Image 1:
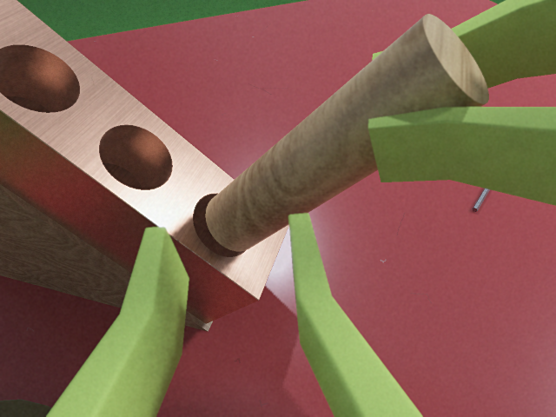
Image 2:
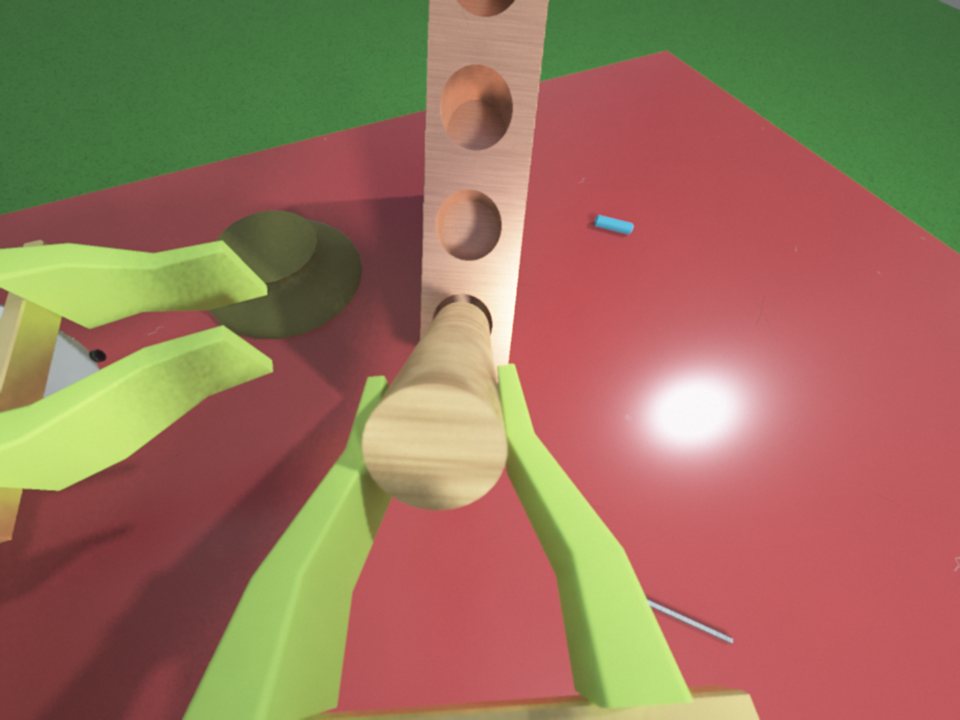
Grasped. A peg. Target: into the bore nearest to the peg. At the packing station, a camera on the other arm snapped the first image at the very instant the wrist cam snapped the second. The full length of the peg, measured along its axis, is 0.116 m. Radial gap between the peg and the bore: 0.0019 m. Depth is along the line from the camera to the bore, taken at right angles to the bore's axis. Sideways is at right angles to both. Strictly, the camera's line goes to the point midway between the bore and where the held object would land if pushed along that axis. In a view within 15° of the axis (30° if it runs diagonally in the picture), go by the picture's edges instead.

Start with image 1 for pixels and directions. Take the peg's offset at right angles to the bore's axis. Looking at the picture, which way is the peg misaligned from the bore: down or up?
Down
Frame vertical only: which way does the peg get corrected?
Toward the top
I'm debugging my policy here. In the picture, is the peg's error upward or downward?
Downward
